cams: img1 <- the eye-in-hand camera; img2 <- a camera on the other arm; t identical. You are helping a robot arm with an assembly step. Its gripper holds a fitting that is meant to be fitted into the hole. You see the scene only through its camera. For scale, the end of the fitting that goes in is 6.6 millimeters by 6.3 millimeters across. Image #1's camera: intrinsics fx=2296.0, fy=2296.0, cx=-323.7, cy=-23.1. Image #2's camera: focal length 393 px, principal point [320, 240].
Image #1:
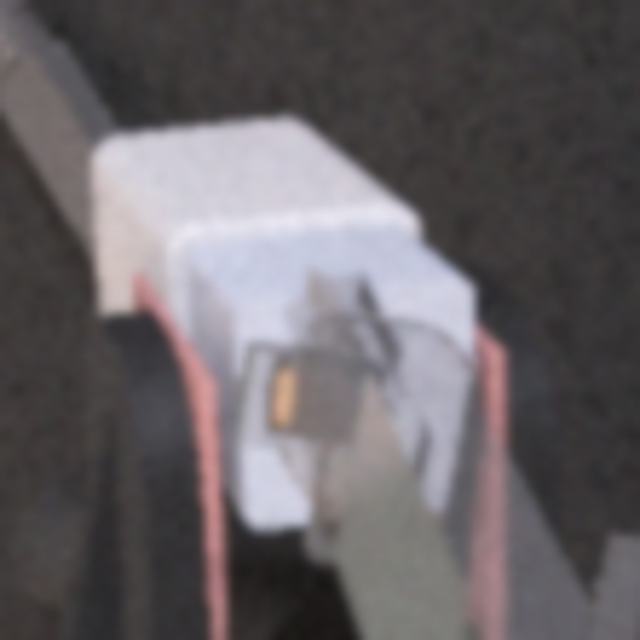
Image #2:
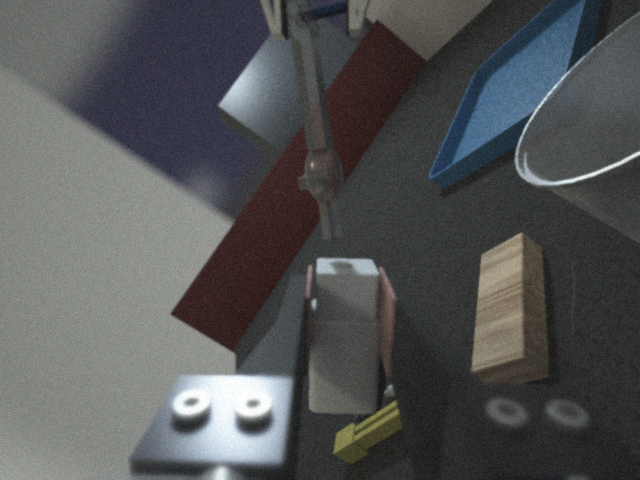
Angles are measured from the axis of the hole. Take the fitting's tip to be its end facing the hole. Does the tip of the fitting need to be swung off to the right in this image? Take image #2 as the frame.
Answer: No.
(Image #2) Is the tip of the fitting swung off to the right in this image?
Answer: Yes.
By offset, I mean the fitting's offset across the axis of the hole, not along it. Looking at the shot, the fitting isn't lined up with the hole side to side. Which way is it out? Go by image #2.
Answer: Left
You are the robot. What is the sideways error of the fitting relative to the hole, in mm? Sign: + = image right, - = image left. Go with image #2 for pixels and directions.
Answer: -4.5 mm
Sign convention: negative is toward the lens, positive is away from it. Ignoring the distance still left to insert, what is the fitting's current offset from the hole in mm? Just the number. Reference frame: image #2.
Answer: 10.9
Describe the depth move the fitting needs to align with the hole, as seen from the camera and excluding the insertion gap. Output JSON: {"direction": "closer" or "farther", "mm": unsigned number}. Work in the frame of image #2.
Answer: {"direction": "closer", "mm": 10.9}
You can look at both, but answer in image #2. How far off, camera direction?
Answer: 10.9 mm too far from the camera.
